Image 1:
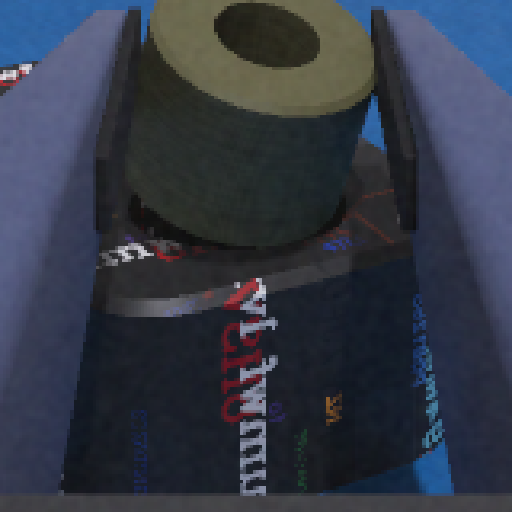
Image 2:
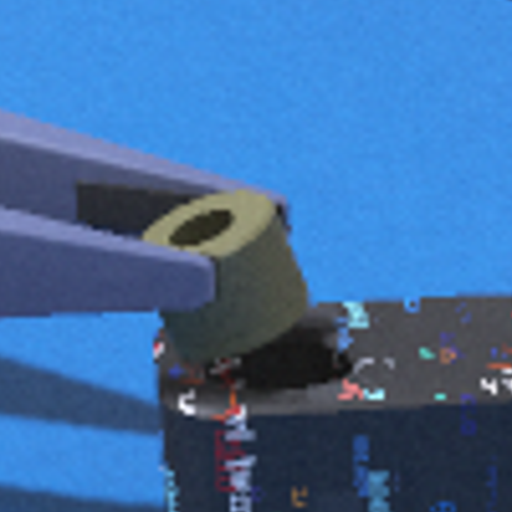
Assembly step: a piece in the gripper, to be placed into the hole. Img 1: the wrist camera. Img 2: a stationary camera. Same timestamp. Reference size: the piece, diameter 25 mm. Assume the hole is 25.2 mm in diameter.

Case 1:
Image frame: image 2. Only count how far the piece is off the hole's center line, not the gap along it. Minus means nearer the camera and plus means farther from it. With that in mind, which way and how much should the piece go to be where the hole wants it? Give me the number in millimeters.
-3 mm
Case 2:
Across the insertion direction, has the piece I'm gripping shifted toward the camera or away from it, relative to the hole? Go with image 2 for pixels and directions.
It has shifted away from the camera.
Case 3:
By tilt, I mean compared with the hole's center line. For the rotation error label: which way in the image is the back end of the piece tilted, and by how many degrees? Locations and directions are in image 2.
Left, 19°
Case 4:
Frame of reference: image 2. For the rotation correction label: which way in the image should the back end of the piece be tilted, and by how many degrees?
Right, 19°
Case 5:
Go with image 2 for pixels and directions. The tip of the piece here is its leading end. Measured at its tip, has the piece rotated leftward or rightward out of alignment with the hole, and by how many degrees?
Rightward, 19°
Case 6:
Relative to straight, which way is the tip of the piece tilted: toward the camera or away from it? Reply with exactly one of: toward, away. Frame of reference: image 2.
away
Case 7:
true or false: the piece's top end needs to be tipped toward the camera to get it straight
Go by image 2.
false
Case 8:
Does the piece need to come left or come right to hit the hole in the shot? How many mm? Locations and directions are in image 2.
Right, 6 mm
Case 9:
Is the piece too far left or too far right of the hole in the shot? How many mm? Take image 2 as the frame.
Left, 6 mm
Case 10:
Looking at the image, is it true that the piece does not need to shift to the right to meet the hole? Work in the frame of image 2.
No
